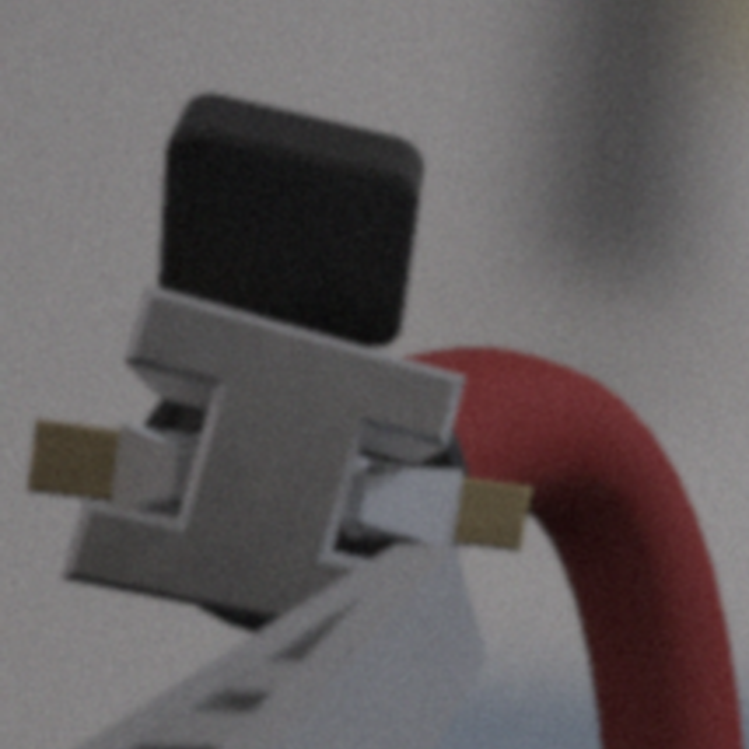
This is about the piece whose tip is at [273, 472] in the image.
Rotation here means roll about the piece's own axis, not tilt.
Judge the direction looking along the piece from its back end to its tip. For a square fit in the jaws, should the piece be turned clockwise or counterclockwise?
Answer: Clockwise

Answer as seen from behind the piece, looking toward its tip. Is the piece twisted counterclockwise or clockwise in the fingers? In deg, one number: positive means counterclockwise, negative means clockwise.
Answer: 7

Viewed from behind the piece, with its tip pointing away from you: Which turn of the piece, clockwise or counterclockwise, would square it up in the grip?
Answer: Clockwise
